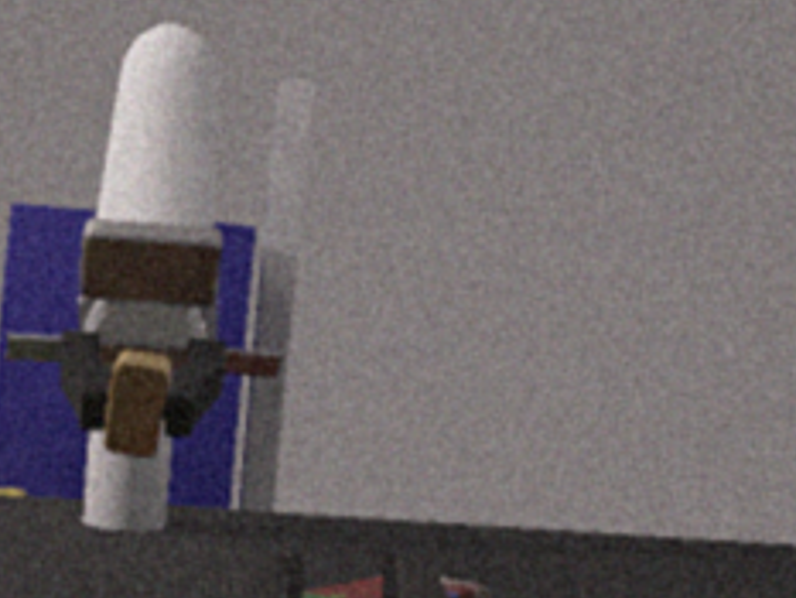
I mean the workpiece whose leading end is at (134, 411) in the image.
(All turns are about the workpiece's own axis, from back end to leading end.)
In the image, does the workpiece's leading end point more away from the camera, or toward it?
toward
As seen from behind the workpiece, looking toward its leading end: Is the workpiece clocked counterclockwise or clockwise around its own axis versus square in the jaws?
counterclockwise
